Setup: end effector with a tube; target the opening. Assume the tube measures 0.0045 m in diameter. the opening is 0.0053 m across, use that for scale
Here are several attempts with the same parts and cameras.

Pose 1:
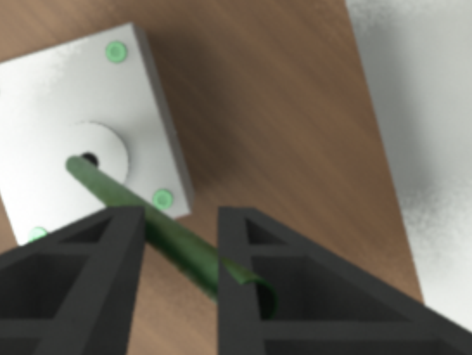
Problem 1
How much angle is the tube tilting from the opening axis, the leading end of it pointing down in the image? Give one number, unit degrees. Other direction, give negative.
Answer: 0

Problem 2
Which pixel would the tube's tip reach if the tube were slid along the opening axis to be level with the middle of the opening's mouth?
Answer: [88, 156]

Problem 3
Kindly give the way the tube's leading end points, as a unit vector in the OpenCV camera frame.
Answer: [-0.29, -0.19, 0.94]

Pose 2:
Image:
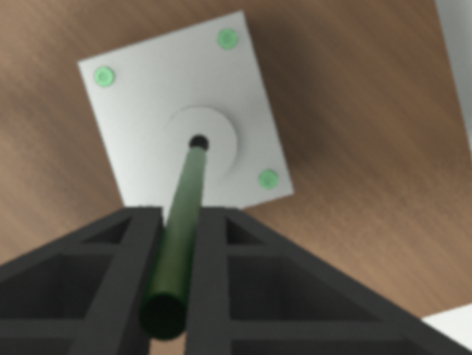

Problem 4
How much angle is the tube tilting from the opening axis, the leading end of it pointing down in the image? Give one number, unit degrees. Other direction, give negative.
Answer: 0

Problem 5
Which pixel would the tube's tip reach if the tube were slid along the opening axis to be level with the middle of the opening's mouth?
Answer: [199, 144]

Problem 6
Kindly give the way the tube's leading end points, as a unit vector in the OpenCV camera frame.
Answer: [-0.02, -0.21, 0.98]

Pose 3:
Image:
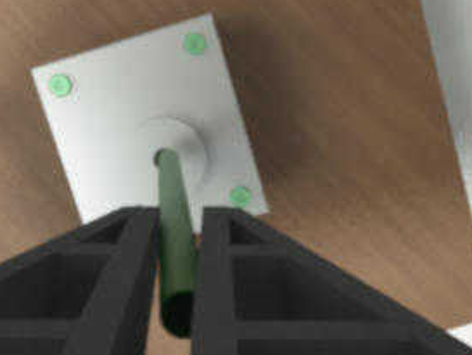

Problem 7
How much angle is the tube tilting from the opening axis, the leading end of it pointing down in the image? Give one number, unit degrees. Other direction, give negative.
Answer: 0

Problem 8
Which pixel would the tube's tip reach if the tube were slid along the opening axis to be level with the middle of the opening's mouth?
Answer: [170, 154]

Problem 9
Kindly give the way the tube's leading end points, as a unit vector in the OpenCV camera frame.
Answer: [-0.08, -0.21, 0.97]

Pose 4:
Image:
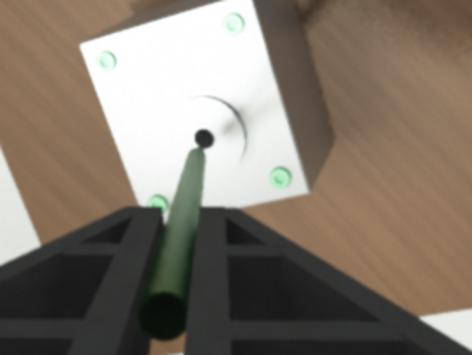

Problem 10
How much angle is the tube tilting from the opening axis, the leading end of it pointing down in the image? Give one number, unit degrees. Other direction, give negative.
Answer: 13

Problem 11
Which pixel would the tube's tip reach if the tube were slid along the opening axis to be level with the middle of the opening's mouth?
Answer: [210, 141]

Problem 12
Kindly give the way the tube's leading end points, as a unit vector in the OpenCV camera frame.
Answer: [-0.02, -0.21, 0.98]

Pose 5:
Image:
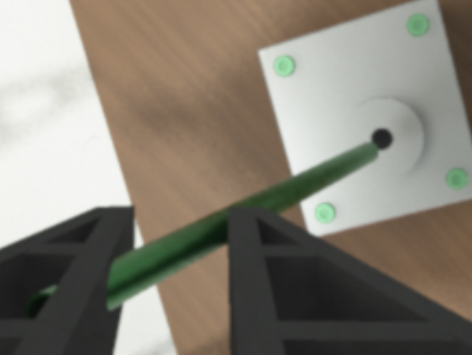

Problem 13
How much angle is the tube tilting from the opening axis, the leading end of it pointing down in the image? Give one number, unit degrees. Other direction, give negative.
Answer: -2

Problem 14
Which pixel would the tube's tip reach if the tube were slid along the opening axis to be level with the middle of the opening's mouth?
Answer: [373, 144]

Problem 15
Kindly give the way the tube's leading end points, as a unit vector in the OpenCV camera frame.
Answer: [0.37, -0.22, 0.90]
